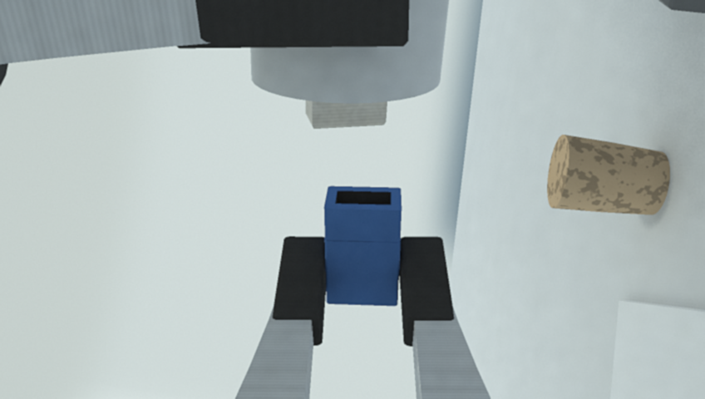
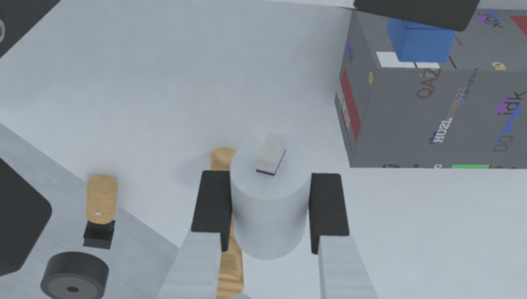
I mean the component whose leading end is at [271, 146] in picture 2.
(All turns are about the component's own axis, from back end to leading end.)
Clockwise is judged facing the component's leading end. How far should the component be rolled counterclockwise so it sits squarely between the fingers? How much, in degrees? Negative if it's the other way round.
+17
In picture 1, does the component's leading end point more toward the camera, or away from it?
Away
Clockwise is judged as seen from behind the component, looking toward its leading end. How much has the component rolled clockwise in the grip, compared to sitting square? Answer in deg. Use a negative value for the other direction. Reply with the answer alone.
-17
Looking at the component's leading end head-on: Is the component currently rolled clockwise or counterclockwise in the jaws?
Clockwise
